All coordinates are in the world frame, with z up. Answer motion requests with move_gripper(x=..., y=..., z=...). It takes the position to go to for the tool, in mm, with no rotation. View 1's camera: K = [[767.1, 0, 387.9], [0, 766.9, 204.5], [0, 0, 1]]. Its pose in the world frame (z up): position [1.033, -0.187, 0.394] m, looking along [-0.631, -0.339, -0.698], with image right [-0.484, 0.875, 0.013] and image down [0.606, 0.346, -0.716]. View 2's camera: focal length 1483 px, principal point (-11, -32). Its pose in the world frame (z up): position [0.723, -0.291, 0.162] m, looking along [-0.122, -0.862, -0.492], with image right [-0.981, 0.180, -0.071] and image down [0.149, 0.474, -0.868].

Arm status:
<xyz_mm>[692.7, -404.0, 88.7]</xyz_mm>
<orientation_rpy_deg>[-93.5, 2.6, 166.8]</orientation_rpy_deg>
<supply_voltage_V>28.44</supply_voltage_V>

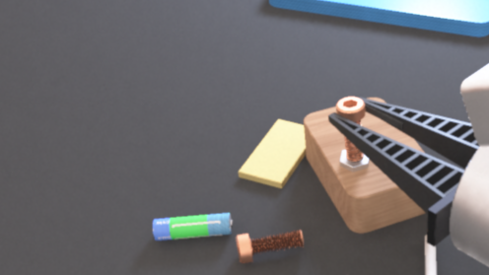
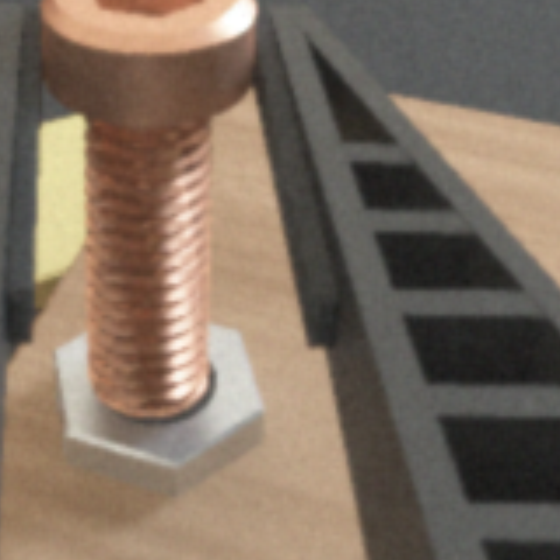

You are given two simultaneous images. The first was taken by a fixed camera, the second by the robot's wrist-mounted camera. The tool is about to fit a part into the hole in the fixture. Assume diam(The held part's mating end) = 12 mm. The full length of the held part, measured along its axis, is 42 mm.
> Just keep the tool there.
move_gripper(x=692.7, y=-404.0, z=88.7)

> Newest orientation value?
[-93.5, 2.6, 166.8]

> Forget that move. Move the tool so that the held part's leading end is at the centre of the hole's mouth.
move_gripper(x=691.7, y=-404.6, z=88.0)
